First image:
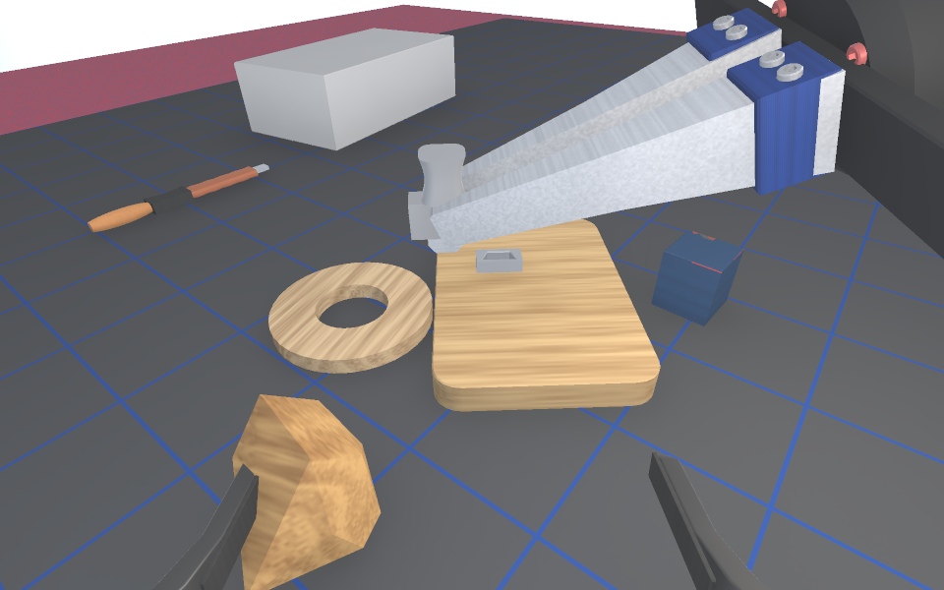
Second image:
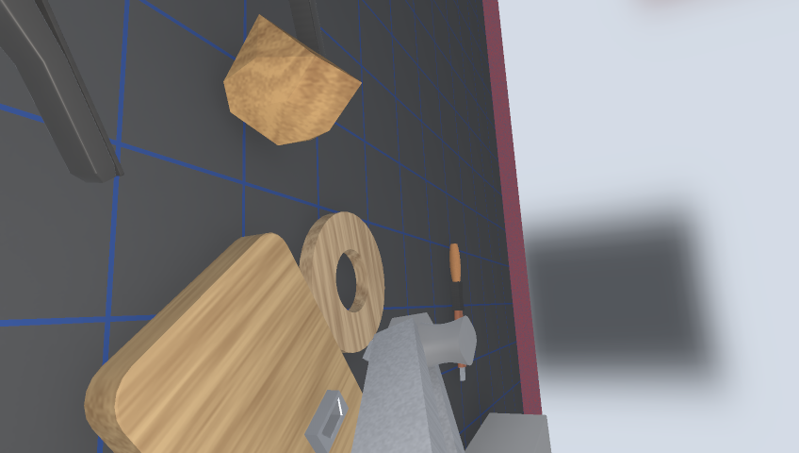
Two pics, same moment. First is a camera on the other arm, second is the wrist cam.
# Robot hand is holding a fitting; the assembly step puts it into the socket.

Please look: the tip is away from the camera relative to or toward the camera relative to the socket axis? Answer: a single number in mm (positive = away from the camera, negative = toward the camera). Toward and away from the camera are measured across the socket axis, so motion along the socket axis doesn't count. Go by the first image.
-10.1

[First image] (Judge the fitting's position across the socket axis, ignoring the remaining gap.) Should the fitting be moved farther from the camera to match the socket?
Yes

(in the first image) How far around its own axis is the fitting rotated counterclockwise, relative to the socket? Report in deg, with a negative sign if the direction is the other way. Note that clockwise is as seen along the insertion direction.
2

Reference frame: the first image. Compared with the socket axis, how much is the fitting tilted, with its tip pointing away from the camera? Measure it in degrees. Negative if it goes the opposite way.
8

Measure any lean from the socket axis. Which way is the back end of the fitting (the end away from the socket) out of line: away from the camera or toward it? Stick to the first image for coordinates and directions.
Toward it
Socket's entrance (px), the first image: (498, 255)
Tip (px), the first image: (446, 250)
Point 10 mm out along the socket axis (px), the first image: (499, 229)
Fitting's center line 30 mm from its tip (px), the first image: (442, 163)
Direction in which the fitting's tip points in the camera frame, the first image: [0.01, 0.72, 0.69]
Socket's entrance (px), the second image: (333, 421)
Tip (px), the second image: (367, 352)
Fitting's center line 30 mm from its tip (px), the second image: (456, 341)
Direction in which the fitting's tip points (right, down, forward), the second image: [-0.85, 0.23, 0.47]
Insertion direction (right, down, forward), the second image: [-0.90, 0.13, 0.41]
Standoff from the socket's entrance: 8.4 mm
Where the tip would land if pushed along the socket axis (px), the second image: (344, 353)
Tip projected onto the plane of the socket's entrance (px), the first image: (447, 272)

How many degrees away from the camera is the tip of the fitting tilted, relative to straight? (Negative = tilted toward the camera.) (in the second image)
6°

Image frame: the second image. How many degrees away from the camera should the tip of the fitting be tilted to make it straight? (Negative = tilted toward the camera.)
-6°

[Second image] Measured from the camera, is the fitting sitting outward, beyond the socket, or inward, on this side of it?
Outward
